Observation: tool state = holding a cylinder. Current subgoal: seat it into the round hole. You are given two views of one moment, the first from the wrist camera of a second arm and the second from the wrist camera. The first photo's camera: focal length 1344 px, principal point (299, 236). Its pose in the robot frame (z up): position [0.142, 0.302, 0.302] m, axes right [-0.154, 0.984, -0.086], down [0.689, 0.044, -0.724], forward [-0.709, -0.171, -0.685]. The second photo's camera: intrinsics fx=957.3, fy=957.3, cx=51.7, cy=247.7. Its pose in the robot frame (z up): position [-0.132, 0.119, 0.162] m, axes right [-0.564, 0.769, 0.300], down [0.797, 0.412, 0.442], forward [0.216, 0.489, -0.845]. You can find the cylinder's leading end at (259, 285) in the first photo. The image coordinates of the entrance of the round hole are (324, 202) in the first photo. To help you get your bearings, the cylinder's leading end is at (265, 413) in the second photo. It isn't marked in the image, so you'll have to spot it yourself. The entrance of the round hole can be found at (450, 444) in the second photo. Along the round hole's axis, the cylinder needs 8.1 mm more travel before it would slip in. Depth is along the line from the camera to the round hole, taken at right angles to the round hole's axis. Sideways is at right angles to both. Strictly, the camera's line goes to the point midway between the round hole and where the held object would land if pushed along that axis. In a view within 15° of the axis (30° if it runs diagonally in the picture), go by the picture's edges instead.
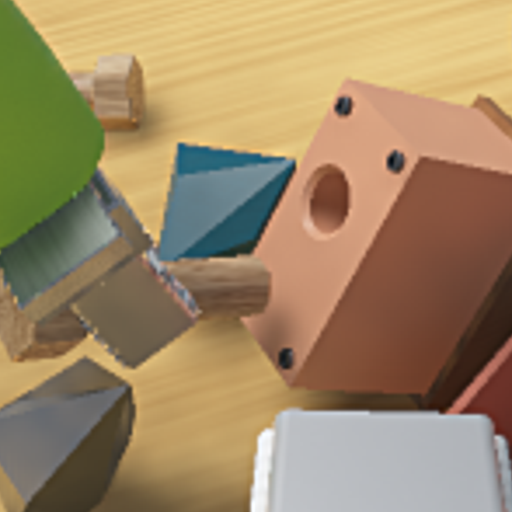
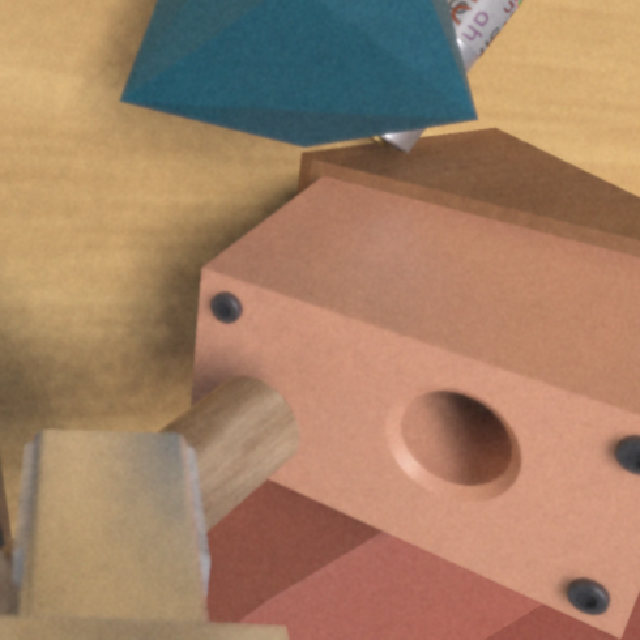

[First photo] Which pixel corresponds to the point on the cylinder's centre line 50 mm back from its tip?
(87, 298)
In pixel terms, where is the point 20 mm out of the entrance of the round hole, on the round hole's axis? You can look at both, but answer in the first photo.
(263, 192)
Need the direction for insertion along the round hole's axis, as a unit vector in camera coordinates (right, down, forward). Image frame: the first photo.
[0.78, 0.11, 0.62]
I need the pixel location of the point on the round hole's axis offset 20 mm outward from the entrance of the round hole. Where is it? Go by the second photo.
(403, 518)
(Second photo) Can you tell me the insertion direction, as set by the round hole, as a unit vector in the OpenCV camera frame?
[0.61, -0.37, 0.70]
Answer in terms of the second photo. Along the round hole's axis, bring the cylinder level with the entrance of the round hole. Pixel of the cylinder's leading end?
(287, 389)
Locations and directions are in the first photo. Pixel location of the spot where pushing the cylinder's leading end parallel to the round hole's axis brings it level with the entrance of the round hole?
(283, 287)
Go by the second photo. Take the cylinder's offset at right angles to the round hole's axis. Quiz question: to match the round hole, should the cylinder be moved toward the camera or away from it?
Toward it
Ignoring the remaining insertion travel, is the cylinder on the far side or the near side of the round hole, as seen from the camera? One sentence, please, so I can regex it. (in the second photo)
It is on the far side.
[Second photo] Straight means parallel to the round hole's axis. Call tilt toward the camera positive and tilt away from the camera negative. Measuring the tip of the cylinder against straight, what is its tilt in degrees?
+6°
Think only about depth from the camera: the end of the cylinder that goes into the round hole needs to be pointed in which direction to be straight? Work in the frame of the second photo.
Away from the camera
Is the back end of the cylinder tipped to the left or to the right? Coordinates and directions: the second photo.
left
